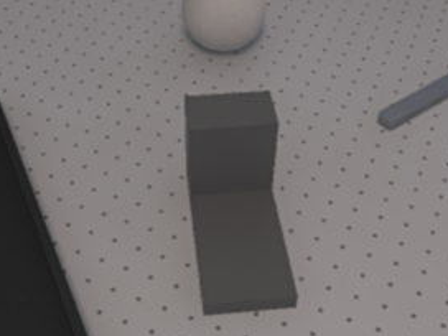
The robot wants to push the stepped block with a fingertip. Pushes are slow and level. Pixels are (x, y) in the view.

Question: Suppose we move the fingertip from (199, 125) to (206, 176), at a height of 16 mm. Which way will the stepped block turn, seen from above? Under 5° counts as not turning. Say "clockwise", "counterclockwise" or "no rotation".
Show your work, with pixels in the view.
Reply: In the view, it goes mostly down.
The center of mass is at (232, 179). Projected to the push's height, it's at (231, 191).
The push's line passes left of the center of mass.
Pushing down, left of the center of mass, turns it counterclockwise.
Answer: counterclockwise
